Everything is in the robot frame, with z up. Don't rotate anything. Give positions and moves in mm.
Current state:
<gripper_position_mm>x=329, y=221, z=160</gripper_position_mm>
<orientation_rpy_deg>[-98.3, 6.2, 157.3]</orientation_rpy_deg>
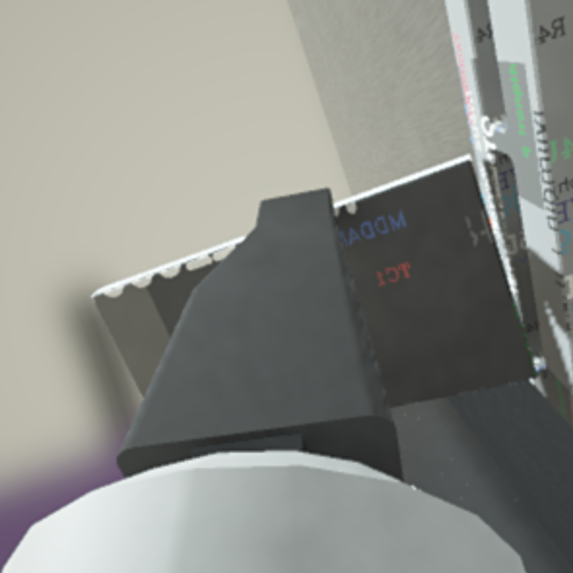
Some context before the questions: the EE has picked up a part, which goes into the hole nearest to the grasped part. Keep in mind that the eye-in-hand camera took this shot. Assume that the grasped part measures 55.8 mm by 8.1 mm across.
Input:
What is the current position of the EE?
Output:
x=329, y=221, z=160

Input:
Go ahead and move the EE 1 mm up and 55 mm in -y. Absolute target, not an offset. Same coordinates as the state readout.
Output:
x=329, y=166, z=161
